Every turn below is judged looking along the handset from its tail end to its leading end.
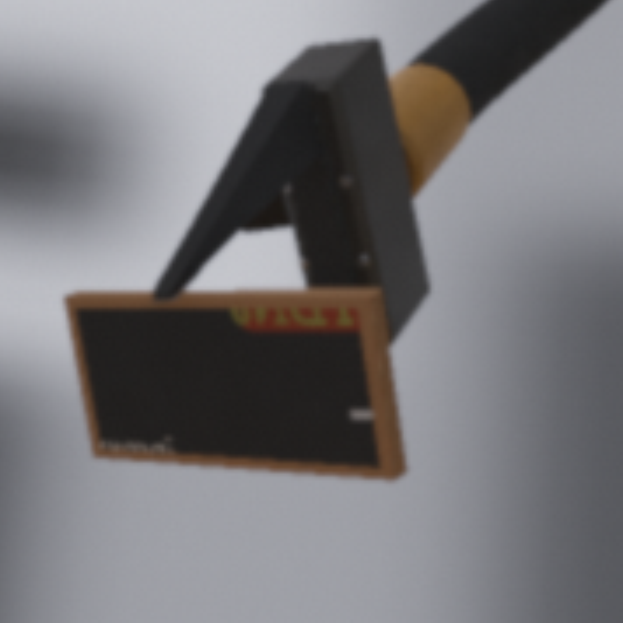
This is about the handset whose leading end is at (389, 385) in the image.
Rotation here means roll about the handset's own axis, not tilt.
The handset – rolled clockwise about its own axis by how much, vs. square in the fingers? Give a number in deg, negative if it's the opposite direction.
-10.8
